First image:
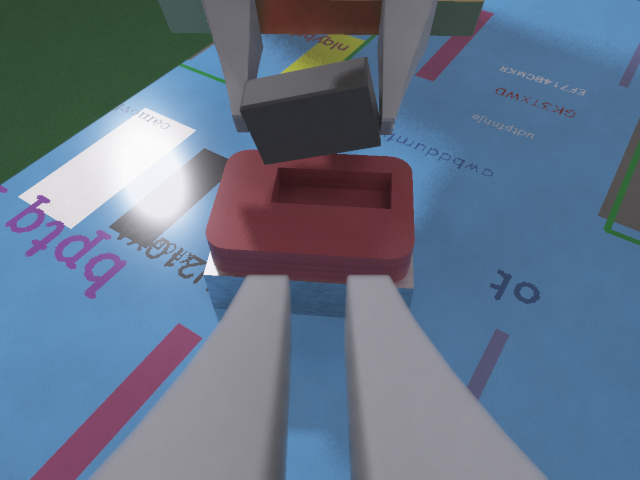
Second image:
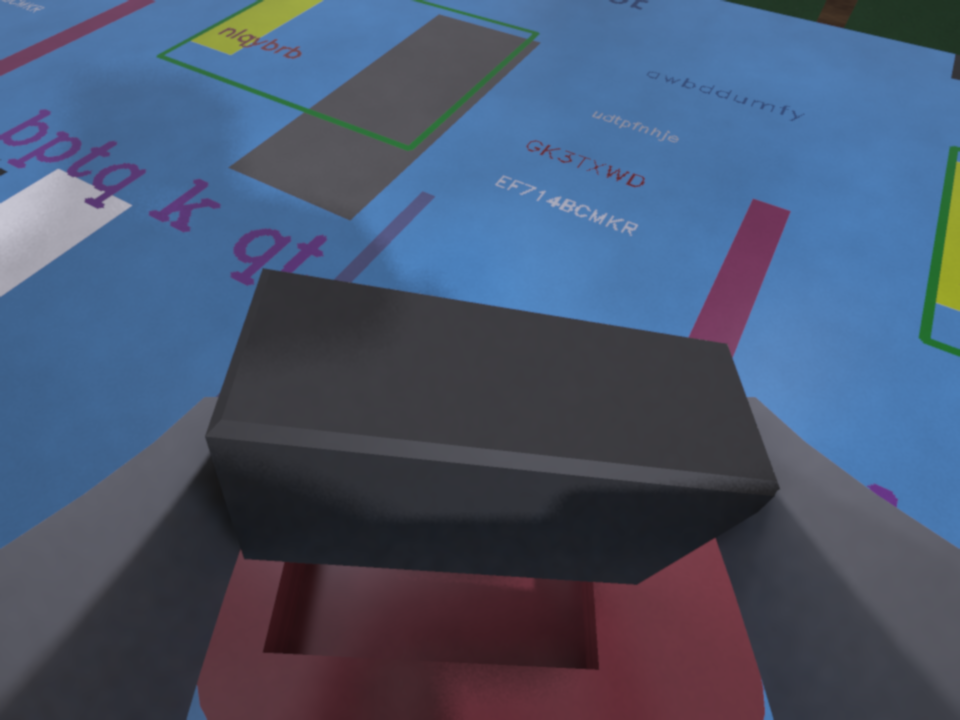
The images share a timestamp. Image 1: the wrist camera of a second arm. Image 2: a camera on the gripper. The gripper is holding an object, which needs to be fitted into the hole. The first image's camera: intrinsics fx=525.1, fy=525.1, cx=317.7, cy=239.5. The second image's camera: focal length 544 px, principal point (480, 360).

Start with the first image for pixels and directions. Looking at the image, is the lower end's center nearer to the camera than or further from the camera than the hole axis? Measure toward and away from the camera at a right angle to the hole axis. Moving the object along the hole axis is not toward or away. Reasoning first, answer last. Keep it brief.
The first image: lower end at (322, 142), hole at (332, 187)
The second image: lower end at (454, 506), hole at (436, 584)
Let g be the gap along the axis, d the offset away from the first image's camera, and s the offset to the right in the first image
s ≈ -3.7 mm
In the first image it looks 16.2 mm out along the axis: 0.72 g + 0.69 d + 0.01 s = 16.2
In the second image it looks 7.3 mm out along the axis: 0.23 g - 0.93 d + 0.28 s = 7.3
Solving: g = 25.2 mm, d = -2.7 mm
So: nearer
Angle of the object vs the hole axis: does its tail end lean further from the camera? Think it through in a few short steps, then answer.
Lower end at (322, 142)
20 mm back along its center line: (308, 98)
If it were straight, that would be at (322, 95)
The difference has a component of 1.4 px nearer to the camera
At about 1.75 px/mm, that's 1.4 / 1.75 = 0.8 mm
Its tail end leans asin(0.8 / 20) = 2° that way, so its lower end points further from the camera
So: no
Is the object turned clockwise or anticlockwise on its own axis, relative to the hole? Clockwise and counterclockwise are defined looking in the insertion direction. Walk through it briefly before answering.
Across its lower end, its midline runs from (269, 151) to (378, 133)
Matched to the hole, that would run from (270, 149) to (378, 135)
So it's rolled about 3° anticlockwise
So: anticlockwise
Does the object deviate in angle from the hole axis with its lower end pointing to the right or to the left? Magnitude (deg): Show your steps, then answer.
Lower end at (322, 142)
20 mm back along its center line: (308, 98)
If it were straight, that would be at (322, 95)
The difference has a component of 14.1 px to the left
At about 2.99 px/mm, that's 14.1 / 2.99 = 4.7 mm
Its tail end leans asin(4.7 / 20) = 14° that way, so its lower end points to the right
So: right, 14°
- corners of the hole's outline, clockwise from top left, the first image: (277, 167), (391, 173), (391, 209), (270, 202)
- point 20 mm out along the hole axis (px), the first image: (332, 148)
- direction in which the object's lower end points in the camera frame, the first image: [0.25, 0.60, 0.76]
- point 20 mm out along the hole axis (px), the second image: (425, 545)
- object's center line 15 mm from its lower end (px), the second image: (485, 445)
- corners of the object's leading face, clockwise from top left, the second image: (284, 434), (607, 469), (625, 578), (255, 553)
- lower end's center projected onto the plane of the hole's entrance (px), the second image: (460, 563)
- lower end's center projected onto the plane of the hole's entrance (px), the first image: (323, 192)
